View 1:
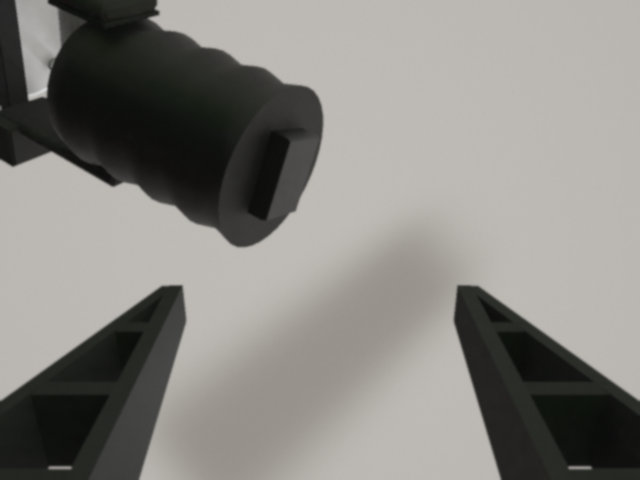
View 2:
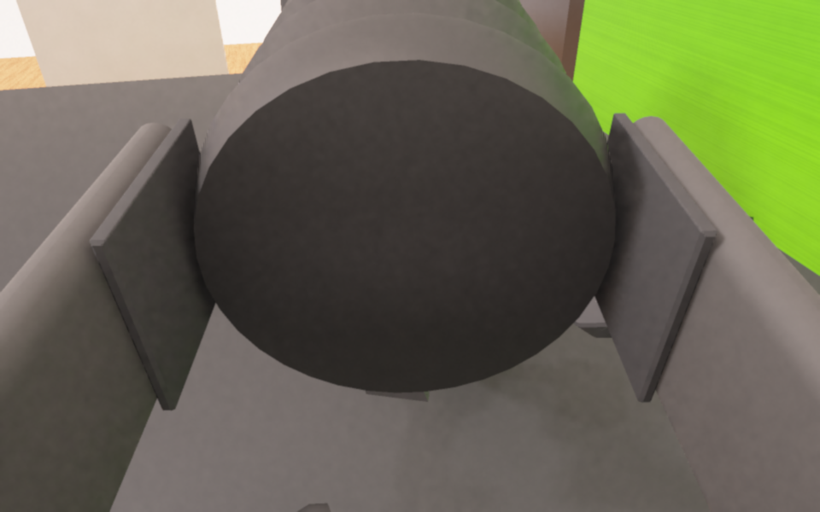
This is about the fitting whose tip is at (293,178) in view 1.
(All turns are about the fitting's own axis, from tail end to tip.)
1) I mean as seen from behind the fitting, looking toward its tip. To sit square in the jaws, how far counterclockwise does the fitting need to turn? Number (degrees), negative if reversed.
-17
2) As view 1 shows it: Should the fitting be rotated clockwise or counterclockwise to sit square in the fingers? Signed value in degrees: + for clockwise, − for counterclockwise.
-17
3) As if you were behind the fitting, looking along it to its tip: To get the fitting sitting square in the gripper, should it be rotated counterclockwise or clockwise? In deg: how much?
Clockwise, 17°
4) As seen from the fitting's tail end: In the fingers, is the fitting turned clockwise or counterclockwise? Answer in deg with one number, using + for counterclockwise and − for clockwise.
17
